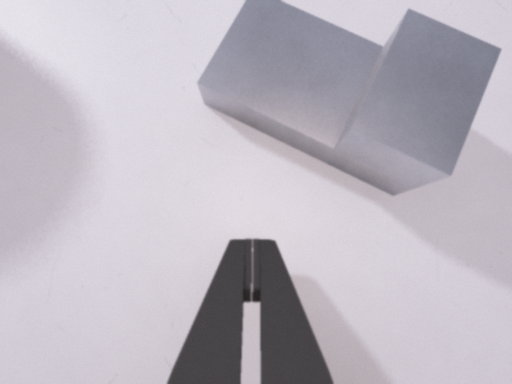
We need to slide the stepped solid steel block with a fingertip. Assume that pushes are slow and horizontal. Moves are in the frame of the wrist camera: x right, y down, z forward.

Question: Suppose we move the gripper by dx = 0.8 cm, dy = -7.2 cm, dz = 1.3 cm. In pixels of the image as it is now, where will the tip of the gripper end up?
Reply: [272, 61]

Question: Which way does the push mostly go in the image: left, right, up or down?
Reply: up

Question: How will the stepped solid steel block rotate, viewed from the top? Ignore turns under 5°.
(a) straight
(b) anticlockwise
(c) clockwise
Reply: c
